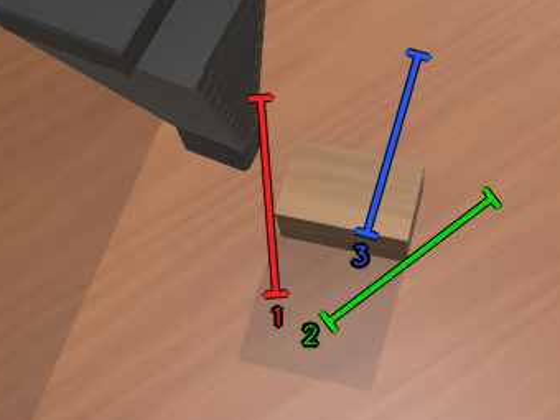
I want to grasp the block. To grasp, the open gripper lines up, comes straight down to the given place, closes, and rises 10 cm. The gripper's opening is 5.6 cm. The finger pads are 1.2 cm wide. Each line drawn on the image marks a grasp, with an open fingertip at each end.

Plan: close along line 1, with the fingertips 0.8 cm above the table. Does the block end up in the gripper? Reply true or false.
false
